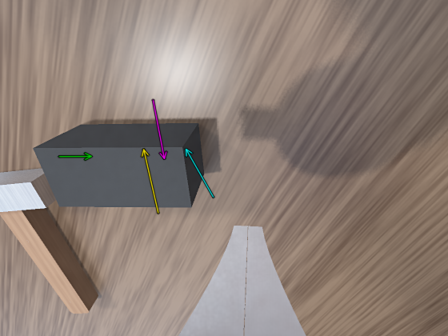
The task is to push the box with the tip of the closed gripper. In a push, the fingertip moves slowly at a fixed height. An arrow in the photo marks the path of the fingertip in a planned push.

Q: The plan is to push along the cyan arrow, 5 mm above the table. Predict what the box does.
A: It slides, and turns counterclockwise by about 30° (seen from above).
